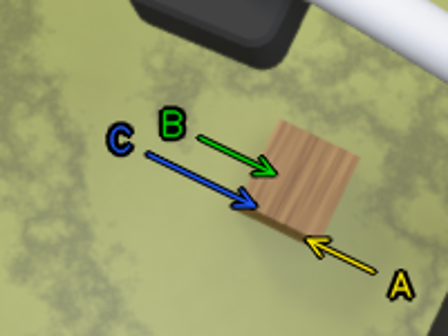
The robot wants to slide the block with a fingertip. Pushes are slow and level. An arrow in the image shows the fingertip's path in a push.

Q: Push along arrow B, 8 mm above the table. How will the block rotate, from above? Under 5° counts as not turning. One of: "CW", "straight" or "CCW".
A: straight
